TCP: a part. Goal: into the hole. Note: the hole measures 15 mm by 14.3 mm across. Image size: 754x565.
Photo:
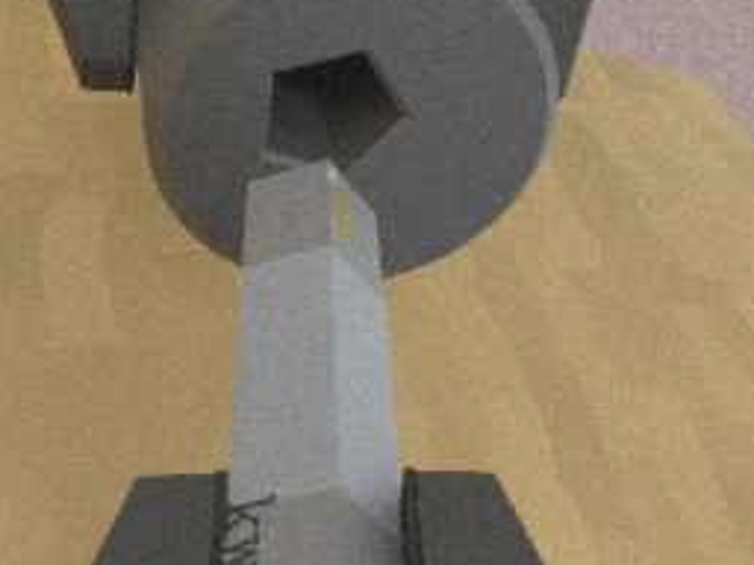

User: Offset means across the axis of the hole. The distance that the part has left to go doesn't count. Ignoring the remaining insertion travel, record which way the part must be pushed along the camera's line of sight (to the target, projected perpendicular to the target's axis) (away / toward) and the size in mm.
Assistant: Toward, 3.0 mm
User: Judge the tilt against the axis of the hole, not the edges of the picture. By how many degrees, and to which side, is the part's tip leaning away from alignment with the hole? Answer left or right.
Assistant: 9 degrees, right
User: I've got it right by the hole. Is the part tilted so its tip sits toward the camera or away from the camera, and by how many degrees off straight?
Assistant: Tip away from the camera, 4°
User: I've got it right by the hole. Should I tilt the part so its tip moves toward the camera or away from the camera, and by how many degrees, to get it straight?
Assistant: Tip toward the camera, 4°
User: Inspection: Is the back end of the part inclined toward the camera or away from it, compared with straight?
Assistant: The back end is inclined 4° toward the camera.
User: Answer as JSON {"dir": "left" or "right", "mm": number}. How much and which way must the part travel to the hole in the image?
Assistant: {"dir": "right", "mm": 5.7}
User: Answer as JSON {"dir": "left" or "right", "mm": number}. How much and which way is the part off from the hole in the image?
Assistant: {"dir": "left", "mm": 5.7}
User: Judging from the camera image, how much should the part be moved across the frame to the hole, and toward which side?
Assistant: 5.7 mm toward the right
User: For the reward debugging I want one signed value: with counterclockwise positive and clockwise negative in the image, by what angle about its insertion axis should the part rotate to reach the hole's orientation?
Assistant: -8°
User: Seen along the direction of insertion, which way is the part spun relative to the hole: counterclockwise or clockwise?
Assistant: It's spun counterclockwise.
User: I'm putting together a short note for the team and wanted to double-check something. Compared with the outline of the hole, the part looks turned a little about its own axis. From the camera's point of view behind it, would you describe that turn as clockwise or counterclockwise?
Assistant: Counterclockwise
